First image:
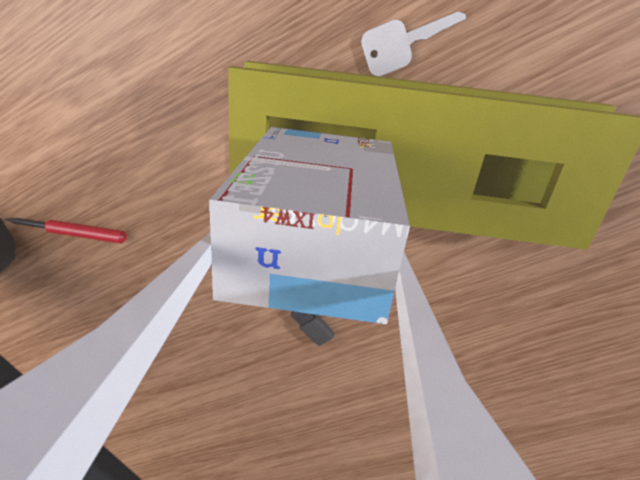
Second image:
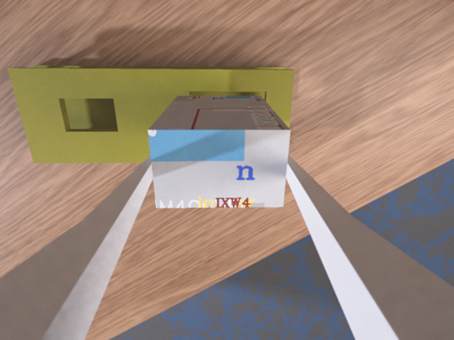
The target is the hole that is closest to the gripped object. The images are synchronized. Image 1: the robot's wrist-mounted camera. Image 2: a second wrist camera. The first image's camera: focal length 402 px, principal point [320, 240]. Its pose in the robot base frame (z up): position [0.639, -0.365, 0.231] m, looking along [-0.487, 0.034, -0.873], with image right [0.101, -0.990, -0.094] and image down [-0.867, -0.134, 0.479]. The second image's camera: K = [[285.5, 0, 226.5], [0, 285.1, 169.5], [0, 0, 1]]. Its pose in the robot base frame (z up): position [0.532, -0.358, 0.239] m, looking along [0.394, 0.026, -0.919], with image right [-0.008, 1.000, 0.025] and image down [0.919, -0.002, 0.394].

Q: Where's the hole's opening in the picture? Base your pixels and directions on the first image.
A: [317, 156]
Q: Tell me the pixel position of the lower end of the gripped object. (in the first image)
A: [326, 170]
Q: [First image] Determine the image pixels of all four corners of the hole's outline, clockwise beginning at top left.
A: [266, 115], [377, 129], [366, 195], [263, 181]
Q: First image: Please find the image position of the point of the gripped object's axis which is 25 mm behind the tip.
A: [321, 191]
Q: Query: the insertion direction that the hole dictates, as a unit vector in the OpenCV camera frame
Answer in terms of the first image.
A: [0.09, -0.48, 0.87]
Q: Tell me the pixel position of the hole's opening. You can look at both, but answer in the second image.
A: [227, 115]
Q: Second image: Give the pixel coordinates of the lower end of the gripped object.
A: [219, 121]
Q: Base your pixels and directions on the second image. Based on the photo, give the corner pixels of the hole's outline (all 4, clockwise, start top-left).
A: [189, 91], [266, 91], [263, 138], [191, 138]
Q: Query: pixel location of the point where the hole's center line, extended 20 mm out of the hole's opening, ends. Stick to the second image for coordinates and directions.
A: [228, 122]
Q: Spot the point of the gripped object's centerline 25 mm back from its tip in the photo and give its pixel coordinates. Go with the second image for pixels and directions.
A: [219, 131]
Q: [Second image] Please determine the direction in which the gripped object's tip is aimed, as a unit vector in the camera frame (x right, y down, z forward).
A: [-0.02, -0.39, 0.92]
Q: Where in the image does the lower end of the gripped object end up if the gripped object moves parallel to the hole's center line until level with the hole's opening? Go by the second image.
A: [219, 115]
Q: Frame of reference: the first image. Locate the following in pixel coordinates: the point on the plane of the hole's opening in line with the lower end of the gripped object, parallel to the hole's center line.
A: [329, 158]
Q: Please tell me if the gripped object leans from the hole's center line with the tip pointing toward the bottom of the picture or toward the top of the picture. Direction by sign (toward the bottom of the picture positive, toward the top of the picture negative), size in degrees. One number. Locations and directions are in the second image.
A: 0.0
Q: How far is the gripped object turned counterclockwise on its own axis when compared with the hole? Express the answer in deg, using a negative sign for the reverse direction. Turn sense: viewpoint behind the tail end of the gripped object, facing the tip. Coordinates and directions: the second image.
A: 0.1
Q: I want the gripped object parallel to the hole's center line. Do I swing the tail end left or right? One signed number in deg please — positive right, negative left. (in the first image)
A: 0.0
